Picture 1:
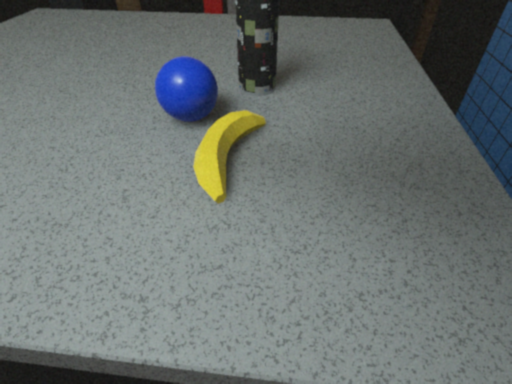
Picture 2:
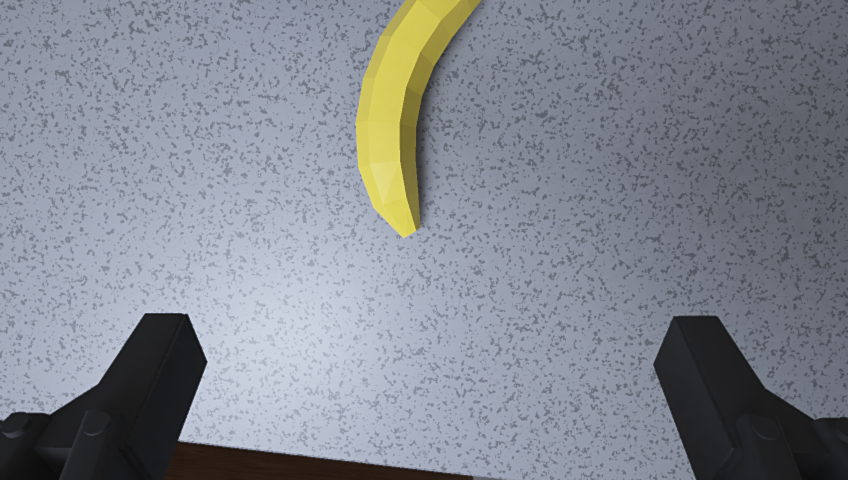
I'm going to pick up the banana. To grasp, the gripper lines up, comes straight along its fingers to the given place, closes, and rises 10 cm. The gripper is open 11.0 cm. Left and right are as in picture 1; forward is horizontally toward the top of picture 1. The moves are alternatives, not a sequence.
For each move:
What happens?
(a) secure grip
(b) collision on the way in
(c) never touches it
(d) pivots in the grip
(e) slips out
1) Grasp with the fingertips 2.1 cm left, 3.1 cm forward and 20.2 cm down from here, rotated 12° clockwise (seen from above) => b
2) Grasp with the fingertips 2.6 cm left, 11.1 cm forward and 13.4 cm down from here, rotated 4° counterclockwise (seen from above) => c
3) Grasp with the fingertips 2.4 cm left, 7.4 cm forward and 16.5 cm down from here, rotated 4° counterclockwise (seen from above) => a
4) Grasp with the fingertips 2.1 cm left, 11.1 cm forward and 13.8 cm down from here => c
